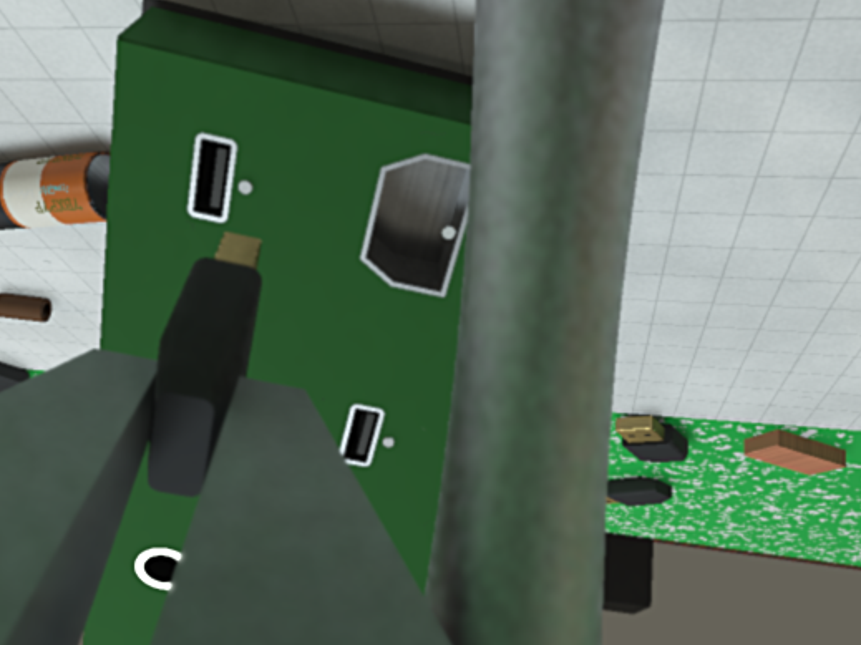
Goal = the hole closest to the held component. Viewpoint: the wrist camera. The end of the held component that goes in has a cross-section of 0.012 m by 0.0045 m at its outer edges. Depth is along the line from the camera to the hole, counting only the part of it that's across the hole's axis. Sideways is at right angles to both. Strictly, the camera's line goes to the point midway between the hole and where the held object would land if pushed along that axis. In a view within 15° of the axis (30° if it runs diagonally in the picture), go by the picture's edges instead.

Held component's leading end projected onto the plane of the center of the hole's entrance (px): (270,182)
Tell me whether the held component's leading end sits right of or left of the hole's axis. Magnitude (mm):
Right, 8.2 mm
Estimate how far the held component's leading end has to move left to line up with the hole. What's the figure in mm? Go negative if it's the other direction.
8.2
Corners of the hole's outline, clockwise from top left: (200,137), (232,144), (222,218), (192,211)
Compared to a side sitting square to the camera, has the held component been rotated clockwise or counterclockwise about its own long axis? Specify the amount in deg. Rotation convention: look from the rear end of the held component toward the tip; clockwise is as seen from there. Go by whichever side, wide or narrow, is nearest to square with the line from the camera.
Counterclockwise, 9 degrees
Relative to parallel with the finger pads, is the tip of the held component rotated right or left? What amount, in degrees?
0 degrees
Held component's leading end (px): (237,278)
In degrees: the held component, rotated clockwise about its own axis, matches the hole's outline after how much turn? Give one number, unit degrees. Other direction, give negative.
0
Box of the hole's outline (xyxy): [192, 137, 232, 218]
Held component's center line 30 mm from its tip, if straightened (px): (186,422)
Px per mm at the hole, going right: 6.8
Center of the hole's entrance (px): (211,179)
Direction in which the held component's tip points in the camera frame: [-0.01, -0.56, 0.83]
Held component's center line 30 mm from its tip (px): (187,423)
